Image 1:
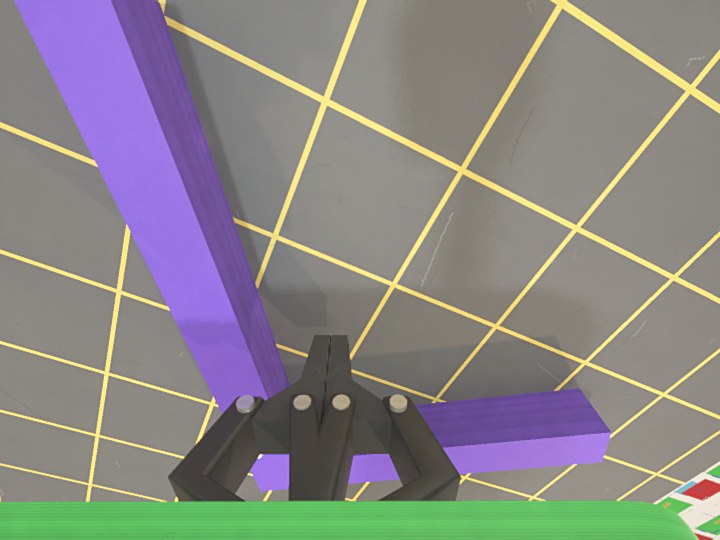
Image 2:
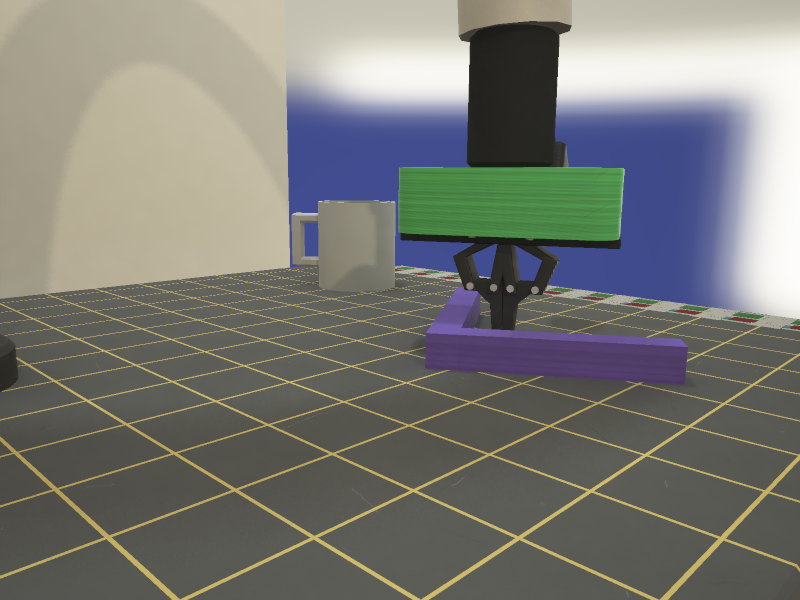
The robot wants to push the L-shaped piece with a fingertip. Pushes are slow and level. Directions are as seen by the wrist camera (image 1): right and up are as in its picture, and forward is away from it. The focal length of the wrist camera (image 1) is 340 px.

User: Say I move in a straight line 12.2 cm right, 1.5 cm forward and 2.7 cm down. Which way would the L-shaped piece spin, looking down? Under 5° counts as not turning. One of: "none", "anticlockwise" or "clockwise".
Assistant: none
